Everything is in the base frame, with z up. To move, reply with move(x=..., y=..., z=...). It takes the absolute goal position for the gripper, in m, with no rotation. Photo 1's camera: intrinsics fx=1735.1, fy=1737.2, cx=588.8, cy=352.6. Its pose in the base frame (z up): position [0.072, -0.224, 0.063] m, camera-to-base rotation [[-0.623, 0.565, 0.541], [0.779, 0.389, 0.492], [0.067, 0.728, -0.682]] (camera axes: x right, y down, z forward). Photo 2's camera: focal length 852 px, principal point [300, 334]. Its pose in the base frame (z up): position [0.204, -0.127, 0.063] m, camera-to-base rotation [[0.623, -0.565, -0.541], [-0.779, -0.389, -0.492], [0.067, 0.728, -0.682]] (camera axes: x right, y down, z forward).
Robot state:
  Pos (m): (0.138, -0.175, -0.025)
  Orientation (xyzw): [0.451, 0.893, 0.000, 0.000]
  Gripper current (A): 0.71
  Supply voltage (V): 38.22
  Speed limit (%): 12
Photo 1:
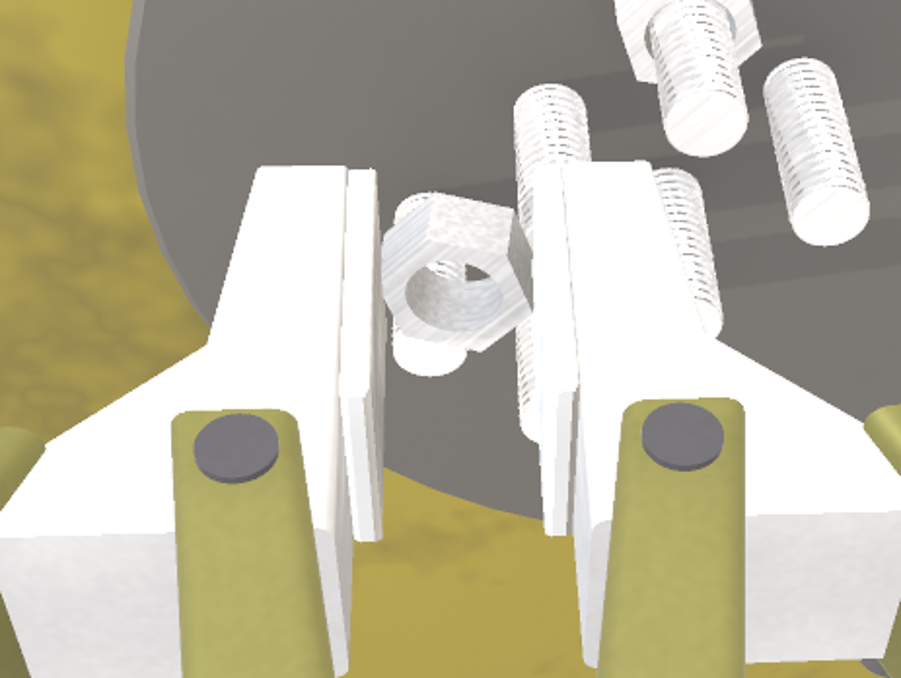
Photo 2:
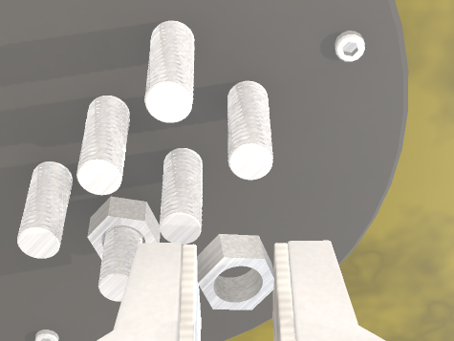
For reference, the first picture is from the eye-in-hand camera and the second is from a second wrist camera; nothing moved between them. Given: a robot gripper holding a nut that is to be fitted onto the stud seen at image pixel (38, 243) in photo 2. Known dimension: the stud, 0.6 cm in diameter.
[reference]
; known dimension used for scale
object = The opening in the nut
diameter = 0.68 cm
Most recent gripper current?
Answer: 0.71 A
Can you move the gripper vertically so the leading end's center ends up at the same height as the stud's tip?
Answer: move(x=0.138, y=-0.175, z=-0.028)
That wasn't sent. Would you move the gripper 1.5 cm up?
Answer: move(x=0.138, y=-0.175, z=-0.010)
